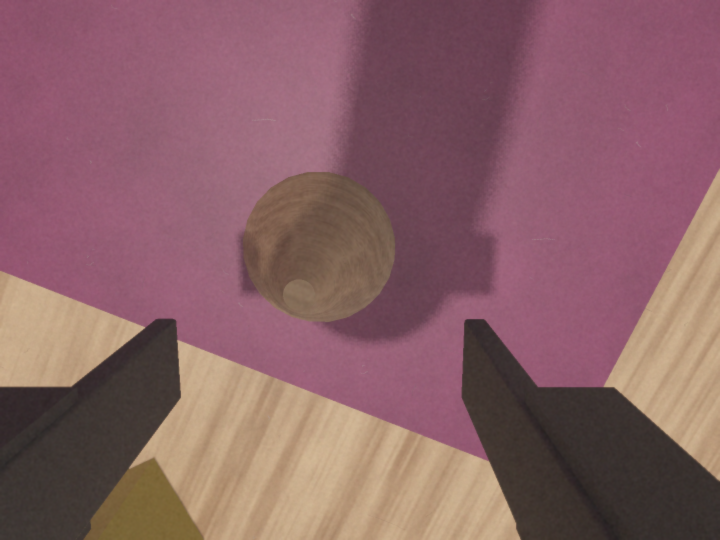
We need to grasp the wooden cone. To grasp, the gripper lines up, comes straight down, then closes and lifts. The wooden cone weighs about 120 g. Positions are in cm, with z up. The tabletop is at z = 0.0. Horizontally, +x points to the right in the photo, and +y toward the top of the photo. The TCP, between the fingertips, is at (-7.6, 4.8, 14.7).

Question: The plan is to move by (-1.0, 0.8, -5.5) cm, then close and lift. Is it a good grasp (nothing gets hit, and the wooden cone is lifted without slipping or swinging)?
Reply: Yes

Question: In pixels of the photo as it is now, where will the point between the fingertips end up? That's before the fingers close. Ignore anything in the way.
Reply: (301, 286)

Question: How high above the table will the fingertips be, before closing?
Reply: 9.2 cm

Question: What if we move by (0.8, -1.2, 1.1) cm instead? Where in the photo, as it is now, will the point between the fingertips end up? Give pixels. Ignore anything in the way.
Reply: (348, 416)

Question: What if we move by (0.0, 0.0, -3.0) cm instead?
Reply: (326, 327)
